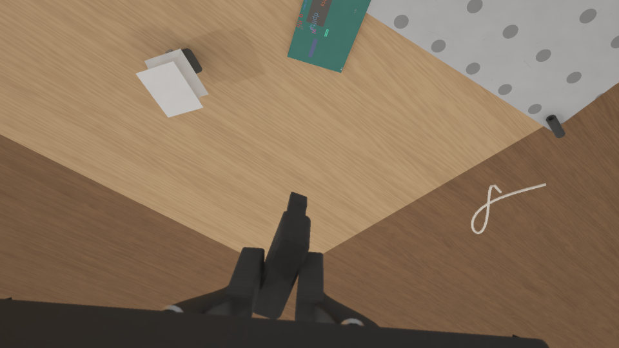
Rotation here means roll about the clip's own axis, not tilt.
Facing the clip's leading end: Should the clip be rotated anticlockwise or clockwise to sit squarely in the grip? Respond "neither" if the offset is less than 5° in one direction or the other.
clockwise
